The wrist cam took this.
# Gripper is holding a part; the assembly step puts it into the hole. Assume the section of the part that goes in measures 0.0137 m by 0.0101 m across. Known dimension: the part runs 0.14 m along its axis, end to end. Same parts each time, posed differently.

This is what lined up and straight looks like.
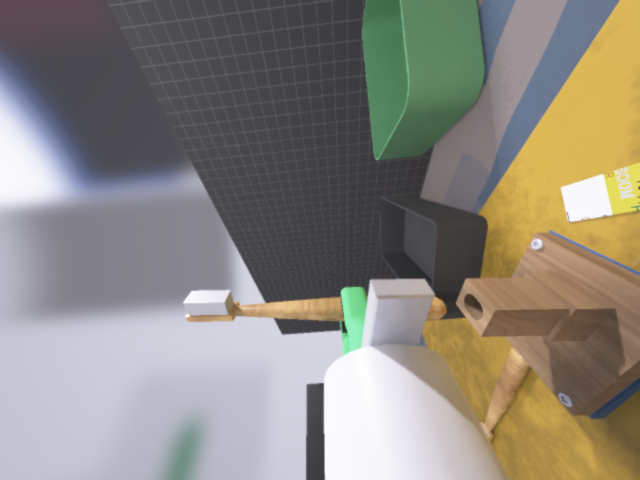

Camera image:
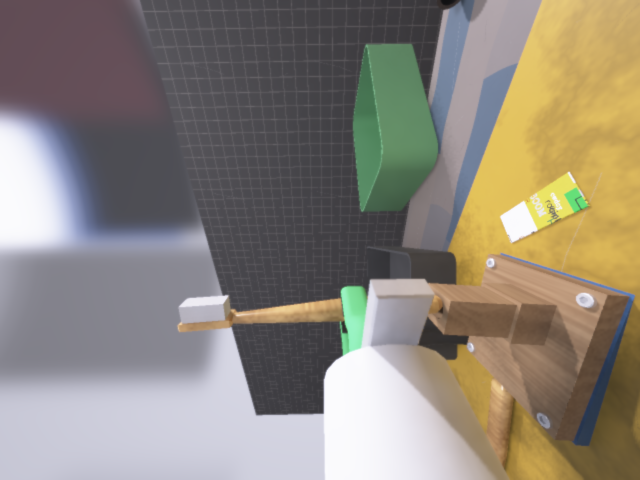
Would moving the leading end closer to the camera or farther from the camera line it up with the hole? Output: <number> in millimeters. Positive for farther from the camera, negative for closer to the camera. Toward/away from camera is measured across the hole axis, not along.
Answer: 5
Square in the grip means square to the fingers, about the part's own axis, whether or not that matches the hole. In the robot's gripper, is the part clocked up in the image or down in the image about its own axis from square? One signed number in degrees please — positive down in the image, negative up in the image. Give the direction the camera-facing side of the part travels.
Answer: -17
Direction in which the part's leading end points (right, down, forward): [0.99, -0.05, 0.09]
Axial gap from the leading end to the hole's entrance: 1 mm

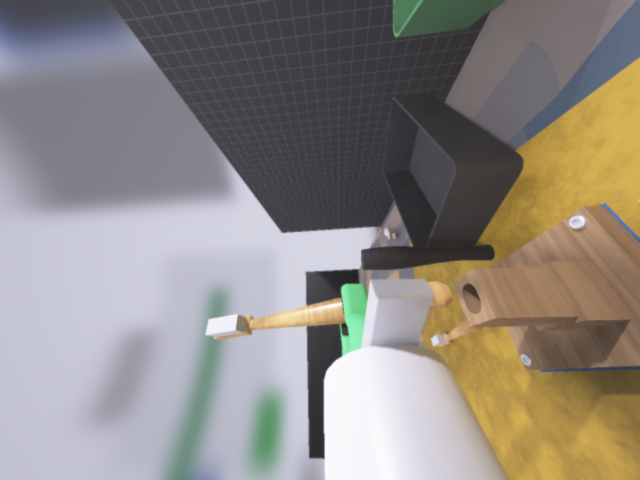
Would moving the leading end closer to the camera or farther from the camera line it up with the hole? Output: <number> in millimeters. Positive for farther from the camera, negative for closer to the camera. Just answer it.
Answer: 1
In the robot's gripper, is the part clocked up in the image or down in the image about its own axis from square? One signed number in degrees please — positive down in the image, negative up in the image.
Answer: 28
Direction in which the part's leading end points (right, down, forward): [0.94, -0.23, -0.23]
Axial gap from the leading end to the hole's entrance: 11 mm
